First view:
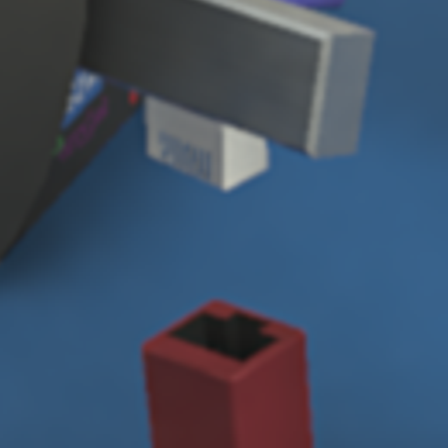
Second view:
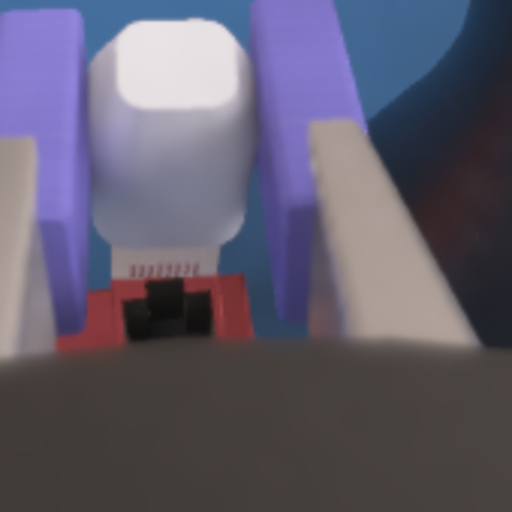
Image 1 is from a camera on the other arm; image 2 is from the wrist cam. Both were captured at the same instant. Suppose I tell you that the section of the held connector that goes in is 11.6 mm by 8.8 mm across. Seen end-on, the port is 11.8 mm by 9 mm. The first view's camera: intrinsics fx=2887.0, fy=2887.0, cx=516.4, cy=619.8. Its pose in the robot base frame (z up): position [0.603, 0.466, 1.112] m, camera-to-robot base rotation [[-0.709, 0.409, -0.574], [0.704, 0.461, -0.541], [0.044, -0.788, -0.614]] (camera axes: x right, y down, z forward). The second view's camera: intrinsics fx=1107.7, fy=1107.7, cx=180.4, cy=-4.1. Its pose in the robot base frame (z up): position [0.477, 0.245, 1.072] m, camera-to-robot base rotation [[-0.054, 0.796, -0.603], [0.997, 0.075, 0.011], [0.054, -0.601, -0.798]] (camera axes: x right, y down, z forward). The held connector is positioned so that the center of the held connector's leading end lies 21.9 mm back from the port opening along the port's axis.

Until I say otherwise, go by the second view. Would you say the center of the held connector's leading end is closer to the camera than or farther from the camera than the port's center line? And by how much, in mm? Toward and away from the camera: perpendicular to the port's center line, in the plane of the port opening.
0.0 mm
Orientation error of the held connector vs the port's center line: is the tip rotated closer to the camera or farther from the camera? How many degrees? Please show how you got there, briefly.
Tip at (162, 250)
30 mm back along its center line: (172, 114)
If it were straight, that would be at (150, 116)
The difference has a component of 0.4 px farther from the camera
At about 9.44 px/mm, that's 0.4 / 9.44 = 0.0 mm
Its back end leans asin(0.0 / 30) = 0° that way
=> 0°
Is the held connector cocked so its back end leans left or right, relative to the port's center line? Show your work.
Tip at (162, 250)
30 mm back along its center line: (172, 114)
If it were straight, that would be at (150, 116)
The difference has a component of 22.2 px right
At about 10.9 px/mm, that's 22.2 / 10.9 = 2.0 mm
Its back end leans asin(2.0 / 30) = 4° that way, so its tip points left
=> right
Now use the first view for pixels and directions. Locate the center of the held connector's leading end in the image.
(207, 163)
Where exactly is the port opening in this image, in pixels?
(223, 336)
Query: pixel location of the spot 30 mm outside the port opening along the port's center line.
(201, 96)
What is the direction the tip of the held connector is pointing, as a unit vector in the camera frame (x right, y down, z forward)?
[-0.04, 0.79, 0.61]
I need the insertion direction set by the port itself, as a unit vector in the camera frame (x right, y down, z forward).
[0.02, 0.82, 0.58]
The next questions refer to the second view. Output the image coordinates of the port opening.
(168, 320)
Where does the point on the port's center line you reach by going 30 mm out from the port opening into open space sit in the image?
(159, 219)
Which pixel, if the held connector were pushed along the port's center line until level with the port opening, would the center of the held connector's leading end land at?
(168, 320)
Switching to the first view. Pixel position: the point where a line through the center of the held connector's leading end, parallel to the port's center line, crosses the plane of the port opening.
(223, 336)
